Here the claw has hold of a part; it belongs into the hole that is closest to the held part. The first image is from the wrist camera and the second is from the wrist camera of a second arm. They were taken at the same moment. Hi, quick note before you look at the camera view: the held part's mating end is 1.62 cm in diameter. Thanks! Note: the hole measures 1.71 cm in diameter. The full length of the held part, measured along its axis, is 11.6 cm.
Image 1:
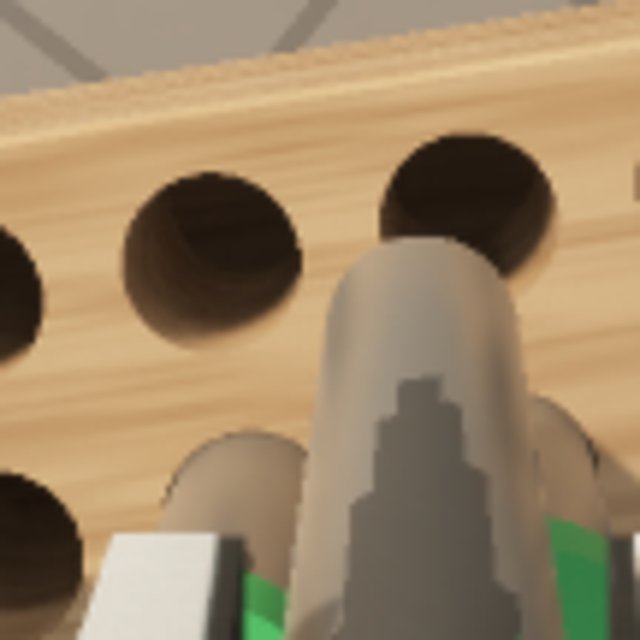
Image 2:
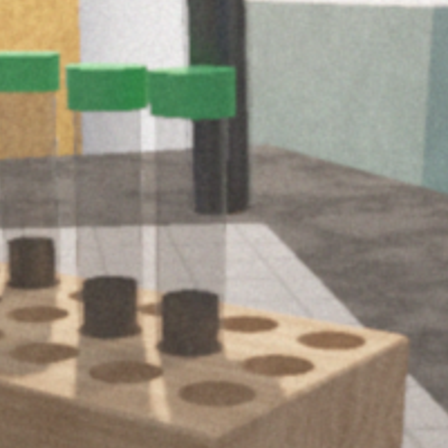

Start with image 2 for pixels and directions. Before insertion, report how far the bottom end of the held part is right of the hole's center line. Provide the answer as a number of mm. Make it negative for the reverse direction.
-7
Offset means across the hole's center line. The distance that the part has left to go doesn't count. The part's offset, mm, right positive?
-7 mm
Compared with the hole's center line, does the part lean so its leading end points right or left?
right
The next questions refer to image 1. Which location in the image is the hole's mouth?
(469, 222)
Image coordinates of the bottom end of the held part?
(421, 328)
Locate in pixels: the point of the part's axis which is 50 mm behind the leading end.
(423, 508)
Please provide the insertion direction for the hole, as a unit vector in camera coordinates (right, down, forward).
[0.00, 0.01, 1.00]
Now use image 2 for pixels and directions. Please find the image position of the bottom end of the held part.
(222, 208)
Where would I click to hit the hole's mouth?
(246, 324)
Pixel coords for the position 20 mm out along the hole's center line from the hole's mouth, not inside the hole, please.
(247, 246)
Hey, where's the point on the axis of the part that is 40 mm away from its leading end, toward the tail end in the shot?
(217, 41)
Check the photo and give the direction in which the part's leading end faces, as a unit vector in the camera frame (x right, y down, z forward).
[0.05, 0.93, 0.36]
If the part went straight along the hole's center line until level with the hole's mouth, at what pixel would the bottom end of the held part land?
(220, 324)
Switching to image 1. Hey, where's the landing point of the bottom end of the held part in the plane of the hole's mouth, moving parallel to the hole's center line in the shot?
(422, 274)
